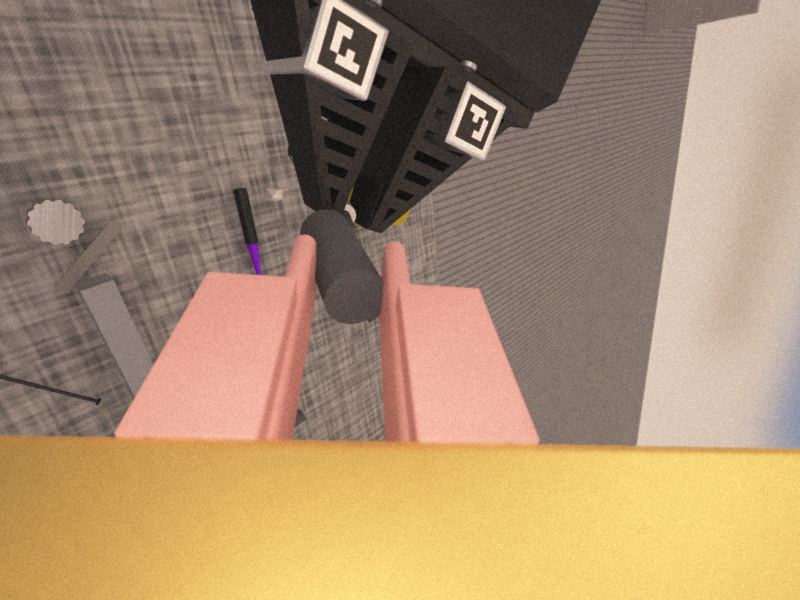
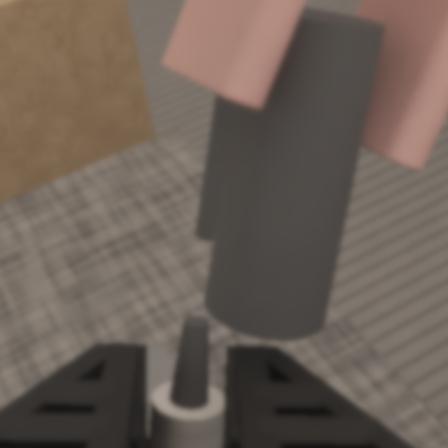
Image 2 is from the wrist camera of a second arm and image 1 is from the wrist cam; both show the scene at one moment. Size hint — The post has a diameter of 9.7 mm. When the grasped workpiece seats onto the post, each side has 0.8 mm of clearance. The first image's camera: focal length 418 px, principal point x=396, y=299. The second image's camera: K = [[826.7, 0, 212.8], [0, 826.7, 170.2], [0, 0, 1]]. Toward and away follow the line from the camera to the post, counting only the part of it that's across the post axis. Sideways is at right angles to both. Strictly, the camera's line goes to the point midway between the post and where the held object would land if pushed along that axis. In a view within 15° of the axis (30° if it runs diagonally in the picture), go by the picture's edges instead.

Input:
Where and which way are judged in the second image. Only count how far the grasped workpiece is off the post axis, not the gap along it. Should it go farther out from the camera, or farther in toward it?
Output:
Farther in toward the camera, 3.2 mm.
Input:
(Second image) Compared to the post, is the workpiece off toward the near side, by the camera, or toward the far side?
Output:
Toward the far side, 3.2 mm.
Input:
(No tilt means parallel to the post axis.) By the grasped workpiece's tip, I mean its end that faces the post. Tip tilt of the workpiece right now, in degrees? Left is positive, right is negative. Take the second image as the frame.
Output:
+3°
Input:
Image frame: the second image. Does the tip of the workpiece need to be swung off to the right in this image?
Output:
Yes.
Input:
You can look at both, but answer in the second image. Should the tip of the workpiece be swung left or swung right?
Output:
It should be swung right.
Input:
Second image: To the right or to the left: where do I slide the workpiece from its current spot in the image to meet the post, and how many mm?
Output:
To the left, 7.8 mm
